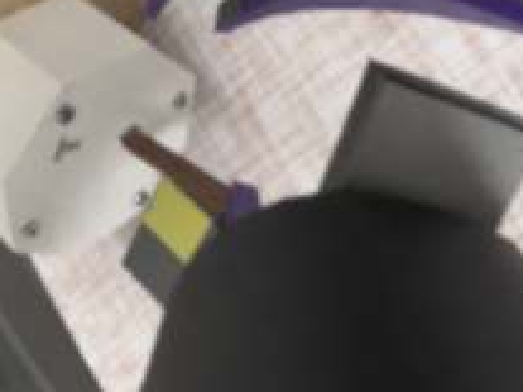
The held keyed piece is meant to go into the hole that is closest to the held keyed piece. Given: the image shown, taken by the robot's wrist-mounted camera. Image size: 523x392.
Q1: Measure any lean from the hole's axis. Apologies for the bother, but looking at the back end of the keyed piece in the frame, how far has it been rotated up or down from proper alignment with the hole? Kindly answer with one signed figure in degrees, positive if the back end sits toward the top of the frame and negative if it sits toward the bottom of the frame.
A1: +5.1°
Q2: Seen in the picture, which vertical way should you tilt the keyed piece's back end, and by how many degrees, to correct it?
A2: Down, 5.1°
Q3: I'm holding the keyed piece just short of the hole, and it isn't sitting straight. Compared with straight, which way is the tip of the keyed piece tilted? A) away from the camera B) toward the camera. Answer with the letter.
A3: A
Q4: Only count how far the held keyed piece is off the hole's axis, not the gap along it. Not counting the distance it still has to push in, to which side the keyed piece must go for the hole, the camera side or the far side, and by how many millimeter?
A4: To the camera side, 3.3 mm.
